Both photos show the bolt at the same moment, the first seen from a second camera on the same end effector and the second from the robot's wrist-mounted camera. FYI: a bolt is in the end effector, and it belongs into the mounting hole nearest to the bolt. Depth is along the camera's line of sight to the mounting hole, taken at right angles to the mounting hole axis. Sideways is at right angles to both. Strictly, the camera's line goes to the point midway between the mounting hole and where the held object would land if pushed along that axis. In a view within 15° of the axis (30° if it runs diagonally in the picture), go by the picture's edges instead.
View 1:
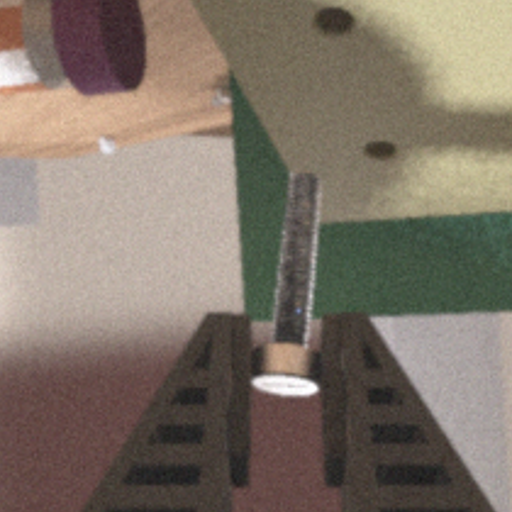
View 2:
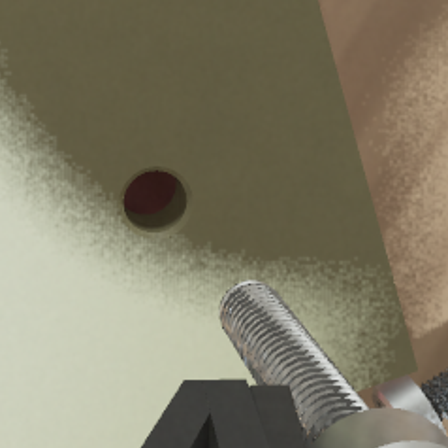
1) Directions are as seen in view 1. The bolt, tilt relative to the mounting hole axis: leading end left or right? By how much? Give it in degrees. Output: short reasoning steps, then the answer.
Leading end at (306, 179)
30 mm back along its center line: (285, 377)
If it were straight, that would be at (290, 377)
The difference has a component of 5.4 px left
At about 7.58 px/mm, that's 5.4 / 7.58 = 0.7 mm
Its tail end leans asin(0.7 / 30) = 1° that way, so its leading end points right
=> 1° right

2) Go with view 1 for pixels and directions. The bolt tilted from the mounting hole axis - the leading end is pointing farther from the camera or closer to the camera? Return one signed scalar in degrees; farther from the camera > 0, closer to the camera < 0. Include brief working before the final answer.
If it were straight, the bolt would be seen about 61° from end-on
It's seen about 61° from end-on
Its tail end leans 61 - 61 = 0°
=> 0

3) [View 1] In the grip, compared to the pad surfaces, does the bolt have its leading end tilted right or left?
Right

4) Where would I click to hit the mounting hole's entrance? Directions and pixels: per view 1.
(333, 22)

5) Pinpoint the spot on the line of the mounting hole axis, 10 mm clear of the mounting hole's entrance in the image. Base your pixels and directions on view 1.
(330, 73)

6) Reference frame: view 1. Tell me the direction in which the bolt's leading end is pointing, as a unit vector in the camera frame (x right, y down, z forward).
[0.10, -0.91, 0.41]

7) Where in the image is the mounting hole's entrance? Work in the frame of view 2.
(156, 203)

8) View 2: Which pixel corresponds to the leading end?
(249, 310)

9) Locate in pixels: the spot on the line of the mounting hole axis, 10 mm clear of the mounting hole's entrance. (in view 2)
(172, 233)

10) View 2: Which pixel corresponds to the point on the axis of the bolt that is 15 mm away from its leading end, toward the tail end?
(309, 395)

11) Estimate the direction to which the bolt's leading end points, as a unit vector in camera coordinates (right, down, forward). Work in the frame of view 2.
[-0.12, -0.16, 0.98]

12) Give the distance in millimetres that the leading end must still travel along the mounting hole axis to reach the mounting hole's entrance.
29.3 mm

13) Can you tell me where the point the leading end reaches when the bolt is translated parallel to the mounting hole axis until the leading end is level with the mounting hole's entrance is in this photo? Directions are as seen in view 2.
(181, 202)

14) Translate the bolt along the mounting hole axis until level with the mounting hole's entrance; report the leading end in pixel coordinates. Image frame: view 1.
(318, 21)

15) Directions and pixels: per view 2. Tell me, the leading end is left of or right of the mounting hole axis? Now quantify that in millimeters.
2.2 mm right

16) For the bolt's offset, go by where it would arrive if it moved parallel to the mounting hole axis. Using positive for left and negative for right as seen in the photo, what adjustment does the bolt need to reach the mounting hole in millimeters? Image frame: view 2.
+2.2 mm
